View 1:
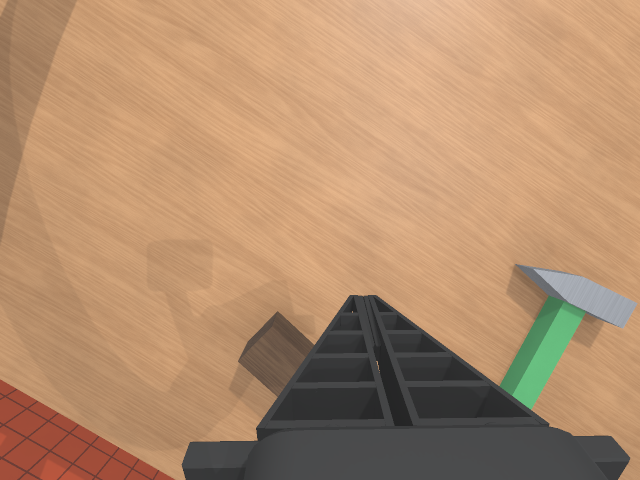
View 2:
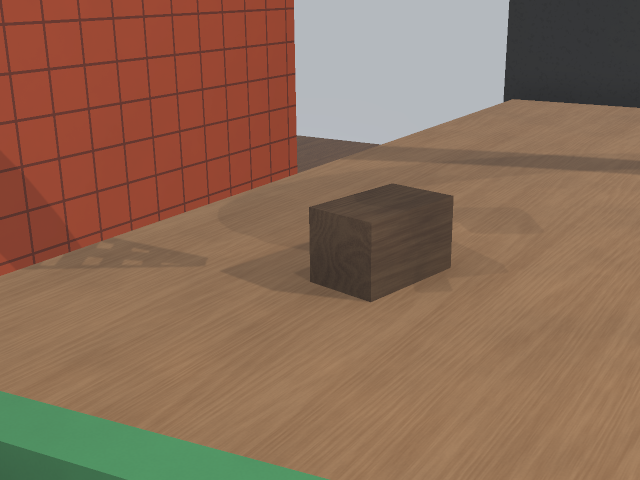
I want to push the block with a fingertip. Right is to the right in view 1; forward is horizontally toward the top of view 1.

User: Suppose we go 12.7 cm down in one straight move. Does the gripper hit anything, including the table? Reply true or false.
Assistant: false
